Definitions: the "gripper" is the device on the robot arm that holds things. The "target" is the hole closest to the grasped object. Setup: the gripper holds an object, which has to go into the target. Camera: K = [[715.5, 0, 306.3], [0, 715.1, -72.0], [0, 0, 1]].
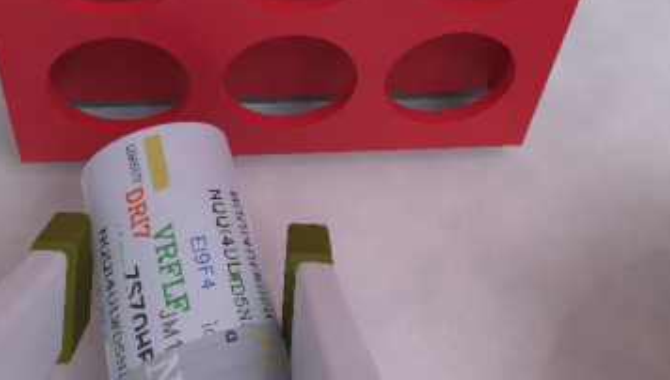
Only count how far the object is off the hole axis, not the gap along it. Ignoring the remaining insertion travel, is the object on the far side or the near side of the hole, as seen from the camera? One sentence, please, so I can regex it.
It is on the far side.
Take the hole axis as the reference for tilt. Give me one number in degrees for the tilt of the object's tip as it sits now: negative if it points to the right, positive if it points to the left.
+16.0°
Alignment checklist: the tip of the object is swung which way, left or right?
left
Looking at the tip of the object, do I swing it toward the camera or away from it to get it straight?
Away
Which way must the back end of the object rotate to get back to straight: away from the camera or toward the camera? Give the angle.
Toward the camera, 9.8°
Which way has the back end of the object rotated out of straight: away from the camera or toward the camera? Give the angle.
Away from the camera, 9.8°
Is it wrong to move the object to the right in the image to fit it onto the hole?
Yes
